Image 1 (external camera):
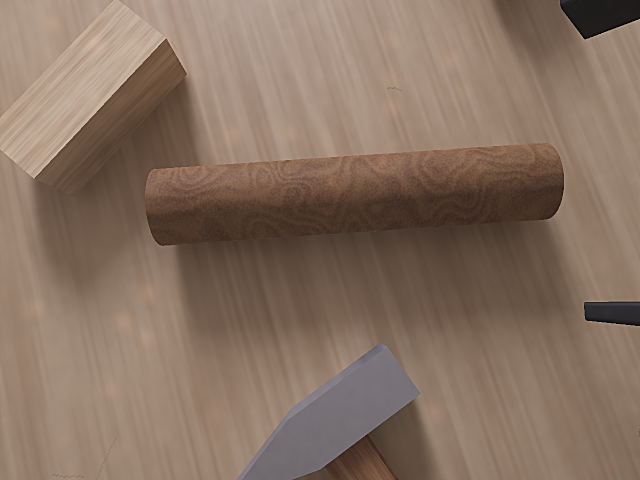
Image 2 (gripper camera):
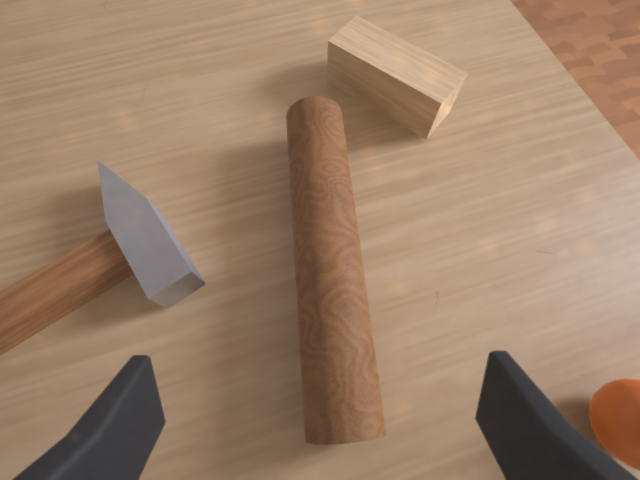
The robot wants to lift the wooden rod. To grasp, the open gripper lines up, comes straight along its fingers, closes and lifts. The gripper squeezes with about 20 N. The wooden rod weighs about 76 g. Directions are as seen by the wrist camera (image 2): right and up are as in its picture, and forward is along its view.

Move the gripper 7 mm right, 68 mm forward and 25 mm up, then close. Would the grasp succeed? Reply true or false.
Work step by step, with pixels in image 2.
Open fingertips: (244, 270) and (427, 268)
Their height above the table: 23 mm
Way in: clear.
The fingers overlap it by 23 mm from their tips.
Width at the pads: 31 mm
Once gripped, the pads press on it about 5° from head-on.
Weight: about 76 g
Center of mass: (327, 247)
The pads can hold that.
Answer: true
